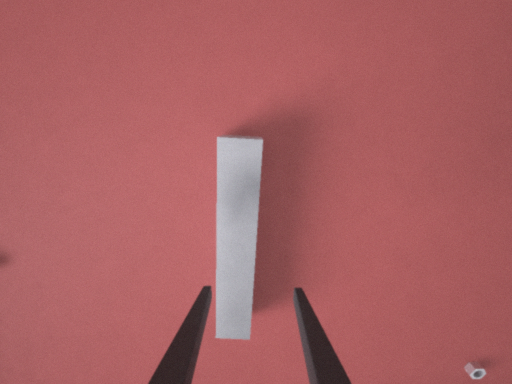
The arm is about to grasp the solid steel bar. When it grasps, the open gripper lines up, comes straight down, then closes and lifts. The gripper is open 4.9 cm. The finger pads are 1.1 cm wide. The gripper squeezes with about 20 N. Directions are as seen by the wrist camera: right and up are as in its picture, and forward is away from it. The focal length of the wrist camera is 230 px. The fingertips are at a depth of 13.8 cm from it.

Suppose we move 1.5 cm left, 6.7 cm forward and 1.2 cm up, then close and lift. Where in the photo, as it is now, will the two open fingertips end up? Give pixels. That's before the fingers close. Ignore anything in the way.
[209, 245] and [264, 247]

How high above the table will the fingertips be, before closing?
1.9 cm

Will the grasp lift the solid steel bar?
Yes.

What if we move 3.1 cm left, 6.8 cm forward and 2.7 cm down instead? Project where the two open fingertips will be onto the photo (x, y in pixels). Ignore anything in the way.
[191, 288] and [246, 289]

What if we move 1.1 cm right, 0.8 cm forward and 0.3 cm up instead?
[232, 281] and [309, 283]

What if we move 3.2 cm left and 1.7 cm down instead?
[157, 319] and [239, 321]

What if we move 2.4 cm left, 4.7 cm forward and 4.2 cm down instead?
[193, 318] and [254, 319]

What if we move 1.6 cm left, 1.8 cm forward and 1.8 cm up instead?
[193, 254] and [266, 255]

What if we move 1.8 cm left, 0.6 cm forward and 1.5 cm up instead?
[185, 264] and [263, 265]

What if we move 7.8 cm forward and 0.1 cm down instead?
[227, 257] and [280, 258]

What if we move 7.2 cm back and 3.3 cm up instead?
[163, 285] and [334, 289]
